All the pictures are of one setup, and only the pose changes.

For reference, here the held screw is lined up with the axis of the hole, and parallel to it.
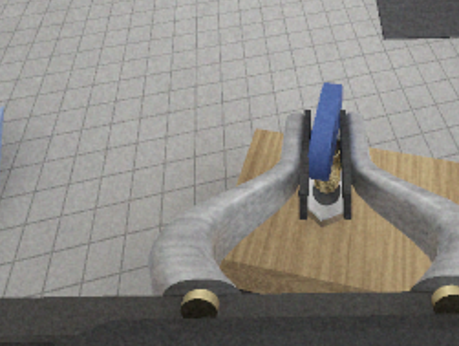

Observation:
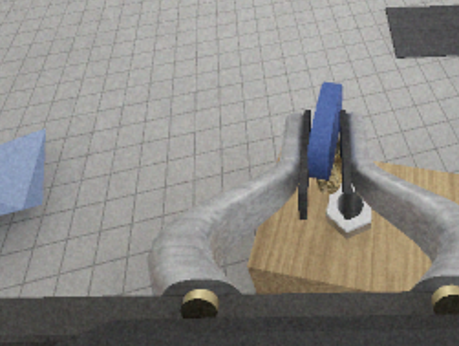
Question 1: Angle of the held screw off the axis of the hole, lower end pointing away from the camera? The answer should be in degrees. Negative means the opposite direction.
0
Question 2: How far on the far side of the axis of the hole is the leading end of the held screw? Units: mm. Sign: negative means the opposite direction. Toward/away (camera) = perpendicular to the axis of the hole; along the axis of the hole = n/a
-3.3
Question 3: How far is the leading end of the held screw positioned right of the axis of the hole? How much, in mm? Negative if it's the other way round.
-6.7
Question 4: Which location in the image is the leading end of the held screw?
[328, 181]

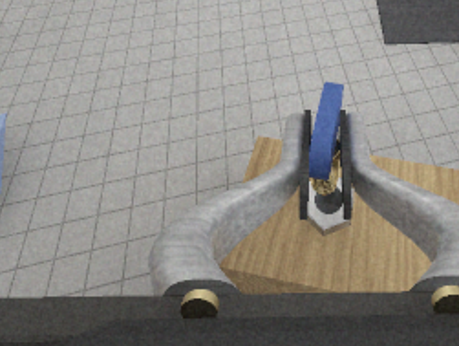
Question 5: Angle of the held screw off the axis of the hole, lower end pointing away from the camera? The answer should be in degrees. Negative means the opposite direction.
-2
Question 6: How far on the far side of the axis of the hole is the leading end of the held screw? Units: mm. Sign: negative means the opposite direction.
0.9
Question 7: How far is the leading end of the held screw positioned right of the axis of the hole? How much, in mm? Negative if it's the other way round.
-1.4
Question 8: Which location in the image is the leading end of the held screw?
[324, 181]

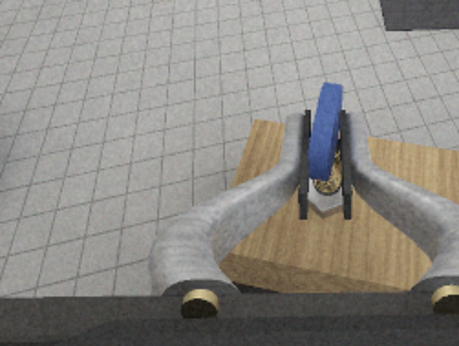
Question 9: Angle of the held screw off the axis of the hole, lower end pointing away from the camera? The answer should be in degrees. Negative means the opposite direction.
0
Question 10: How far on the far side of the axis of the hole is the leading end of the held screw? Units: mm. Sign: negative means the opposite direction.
0.0
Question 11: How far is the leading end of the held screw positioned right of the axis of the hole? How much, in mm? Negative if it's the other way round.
0.1
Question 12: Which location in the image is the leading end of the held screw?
[327, 179]

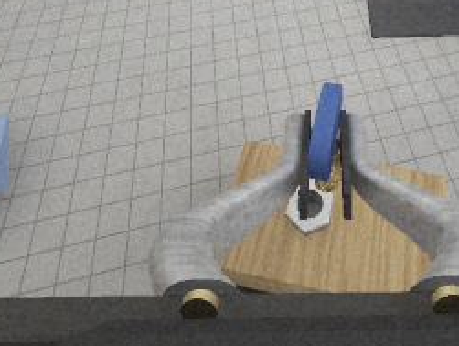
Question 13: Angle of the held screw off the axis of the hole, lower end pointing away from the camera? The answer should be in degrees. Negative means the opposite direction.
-6
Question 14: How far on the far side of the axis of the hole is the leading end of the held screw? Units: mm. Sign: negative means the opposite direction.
-0.4
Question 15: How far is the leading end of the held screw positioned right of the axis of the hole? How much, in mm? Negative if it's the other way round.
5.5
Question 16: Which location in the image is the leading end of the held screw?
[326, 179]
